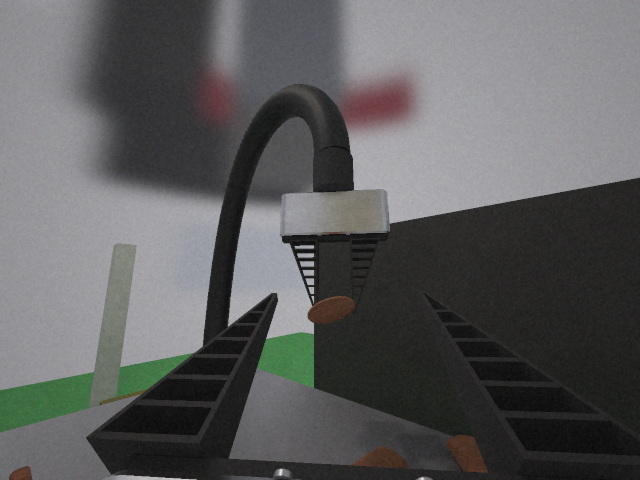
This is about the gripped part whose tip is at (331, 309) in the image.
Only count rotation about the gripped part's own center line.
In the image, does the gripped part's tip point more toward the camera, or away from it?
toward
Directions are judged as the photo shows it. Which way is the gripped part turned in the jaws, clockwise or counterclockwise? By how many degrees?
counterclockwise, 17°
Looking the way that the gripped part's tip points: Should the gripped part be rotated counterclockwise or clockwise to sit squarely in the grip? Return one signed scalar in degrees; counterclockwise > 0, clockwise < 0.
+17
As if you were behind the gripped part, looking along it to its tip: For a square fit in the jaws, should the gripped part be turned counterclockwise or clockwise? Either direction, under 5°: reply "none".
counterclockwise
